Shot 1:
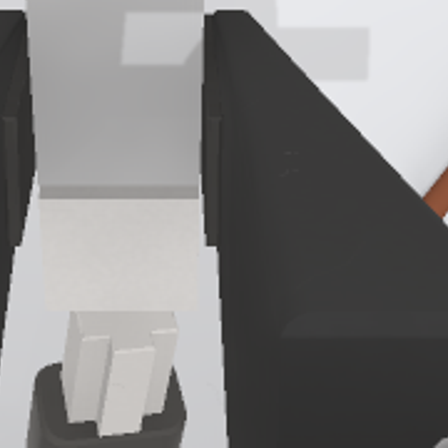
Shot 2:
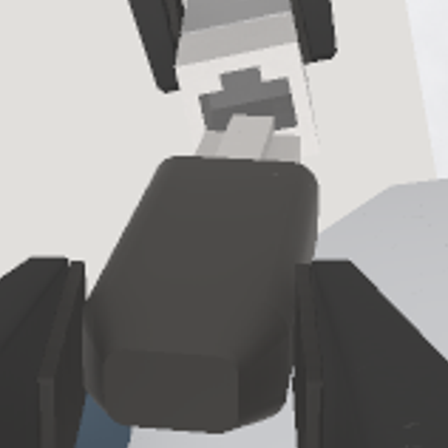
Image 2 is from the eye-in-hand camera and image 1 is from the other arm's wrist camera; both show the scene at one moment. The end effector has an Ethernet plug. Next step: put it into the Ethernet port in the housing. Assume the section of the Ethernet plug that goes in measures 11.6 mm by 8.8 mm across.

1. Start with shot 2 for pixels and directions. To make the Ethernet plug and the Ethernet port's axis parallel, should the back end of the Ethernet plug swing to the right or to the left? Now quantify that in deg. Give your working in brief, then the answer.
Tip at (253, 158)
50 mm back along its center line: (180, 363)
If it were straight, that would be at (259, 353)
The difference has a component of 78.7 px to the left
At about 11.66 px/mm, that's 78.7 / 11.66 = 6.7 mm
Its back end leans asin(6.7 / 50) = 8° that way, so its tip points to the right
Final answer: right, 8 deg
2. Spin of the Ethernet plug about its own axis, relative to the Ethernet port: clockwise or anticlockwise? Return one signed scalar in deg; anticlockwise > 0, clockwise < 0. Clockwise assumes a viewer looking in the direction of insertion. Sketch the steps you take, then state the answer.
Across its tip, its midline runs from (206, 155) to (300, 160)
Matched to the Ethernet port, that would run from (207, 165) to (299, 150)
So it's rolled about 13° clockwise
Final answer: -13
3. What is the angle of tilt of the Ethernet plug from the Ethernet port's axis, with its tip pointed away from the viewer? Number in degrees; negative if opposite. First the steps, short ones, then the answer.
Tip at (253, 158)
50 mm back along its center line: (180, 363)
If it were straight, that would be at (259, 353)
The difference has a component of 11.2 px away from the viewer
At about 10.59 px/mm, that's 11.2 / 10.59 = 1.1 mm
Its back end leans asin(1.1 / 50) = 1° that way, so its tip points toward the viewer
Final answer: -1
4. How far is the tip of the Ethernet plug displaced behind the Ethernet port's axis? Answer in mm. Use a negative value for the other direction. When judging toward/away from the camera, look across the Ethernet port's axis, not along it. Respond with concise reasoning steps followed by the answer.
Shot 2: tip at (253, 158), Ethernet port at (248, 110)
Shot 1: tip at (125, 311), Ethernet port at (123, 254)
Let g be the gap along the axis, d the offset away from shot 2's camera, and s the offset to the right in shot 2
s ≈ 0.5 mm
In shot 2 it looks 5.7 mm out along the axis: 0.3 g + 0.95 d = 5.7
In shot 1 it looks 6.4 mm out along the axis: 0.68 g - 0.72 d - 0.11 s = 6.4
Solving: g = 11.9 mm, d = 2.3 mm
Final answer: 2.3
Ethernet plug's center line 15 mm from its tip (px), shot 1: (110, 395)
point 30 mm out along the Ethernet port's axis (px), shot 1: (126, 429)
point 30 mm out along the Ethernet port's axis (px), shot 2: (250, 193)
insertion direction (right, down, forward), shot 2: [0.02, -0.26, 0.97]
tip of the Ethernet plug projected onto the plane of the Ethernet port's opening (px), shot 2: (252, 127)
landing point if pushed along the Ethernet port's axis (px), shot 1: (124, 238)
